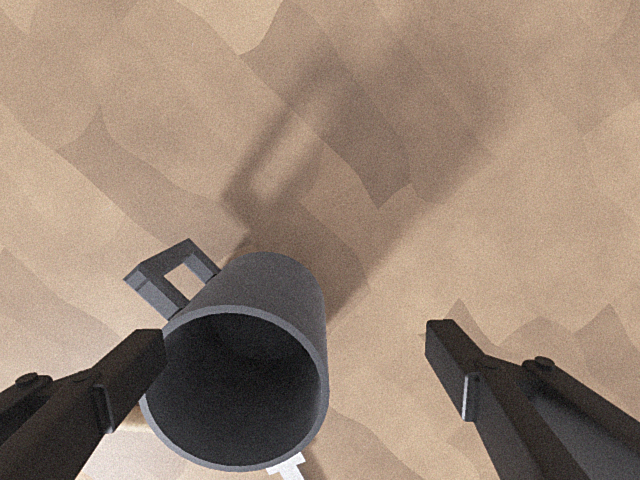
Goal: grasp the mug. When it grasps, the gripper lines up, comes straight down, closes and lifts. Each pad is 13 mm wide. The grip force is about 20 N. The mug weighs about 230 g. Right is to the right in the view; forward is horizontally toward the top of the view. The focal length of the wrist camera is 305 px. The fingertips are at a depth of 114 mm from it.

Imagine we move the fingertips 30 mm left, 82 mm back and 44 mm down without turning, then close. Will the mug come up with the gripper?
No.
